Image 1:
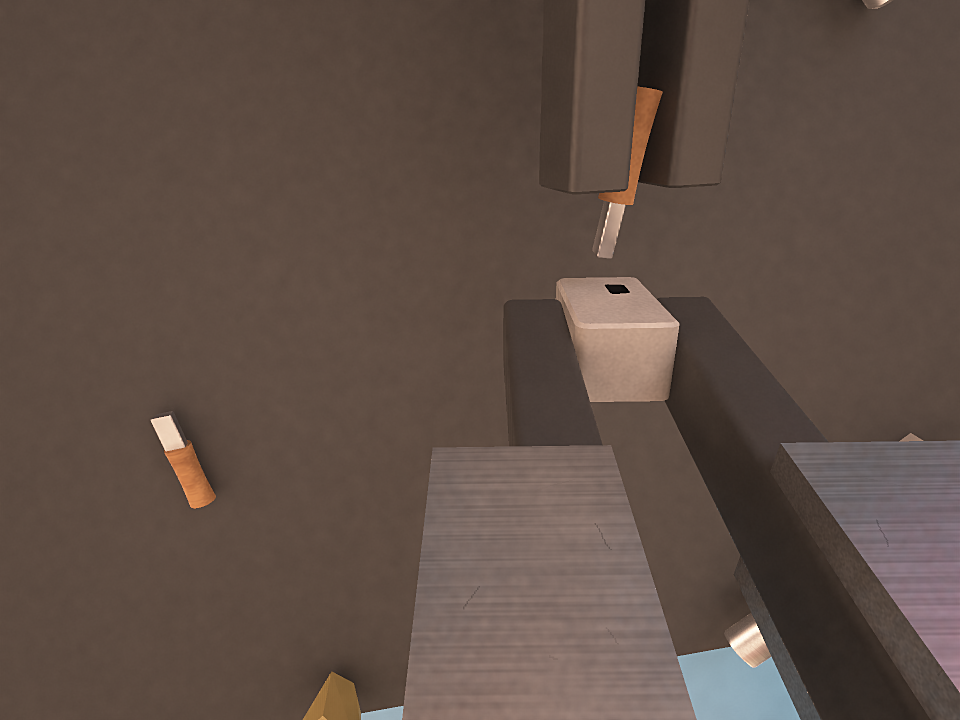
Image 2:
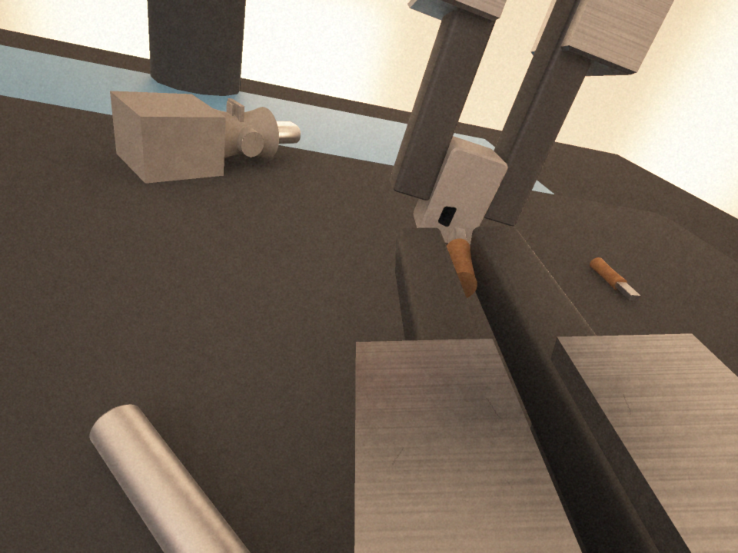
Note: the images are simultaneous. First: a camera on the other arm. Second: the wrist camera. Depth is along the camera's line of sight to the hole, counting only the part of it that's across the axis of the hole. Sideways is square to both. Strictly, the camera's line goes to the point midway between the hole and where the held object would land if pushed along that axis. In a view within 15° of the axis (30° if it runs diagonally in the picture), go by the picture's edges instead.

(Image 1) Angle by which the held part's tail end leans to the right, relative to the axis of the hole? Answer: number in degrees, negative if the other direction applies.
9
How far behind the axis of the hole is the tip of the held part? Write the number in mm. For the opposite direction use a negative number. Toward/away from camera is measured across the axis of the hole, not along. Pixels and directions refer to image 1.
2.3
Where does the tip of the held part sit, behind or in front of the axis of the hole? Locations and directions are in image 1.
Behind
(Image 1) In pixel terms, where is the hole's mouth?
(617, 288)
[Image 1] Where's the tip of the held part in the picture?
(602, 254)
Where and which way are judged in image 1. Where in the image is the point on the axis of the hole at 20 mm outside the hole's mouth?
(625, 194)
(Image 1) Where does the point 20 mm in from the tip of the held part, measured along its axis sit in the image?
(625, 159)
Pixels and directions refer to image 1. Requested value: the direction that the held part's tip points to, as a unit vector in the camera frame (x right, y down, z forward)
[-0.15, 0.90, 0.41]
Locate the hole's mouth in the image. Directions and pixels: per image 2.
(446, 216)
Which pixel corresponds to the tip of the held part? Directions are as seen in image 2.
(455, 235)
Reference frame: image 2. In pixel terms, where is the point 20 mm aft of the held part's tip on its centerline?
(459, 263)
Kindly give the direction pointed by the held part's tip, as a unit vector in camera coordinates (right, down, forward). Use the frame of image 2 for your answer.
[0.13, -0.48, 0.87]
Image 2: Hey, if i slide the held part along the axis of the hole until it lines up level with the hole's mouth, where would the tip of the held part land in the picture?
(451, 226)
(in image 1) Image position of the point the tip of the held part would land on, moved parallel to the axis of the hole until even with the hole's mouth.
(599, 285)
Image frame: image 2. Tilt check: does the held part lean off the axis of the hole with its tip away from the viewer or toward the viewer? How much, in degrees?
7° away
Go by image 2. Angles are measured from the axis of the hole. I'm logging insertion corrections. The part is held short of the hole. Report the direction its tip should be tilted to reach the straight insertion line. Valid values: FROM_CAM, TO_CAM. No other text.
TO_CAM
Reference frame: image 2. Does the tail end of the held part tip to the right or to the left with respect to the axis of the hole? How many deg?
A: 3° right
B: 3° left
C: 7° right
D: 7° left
D
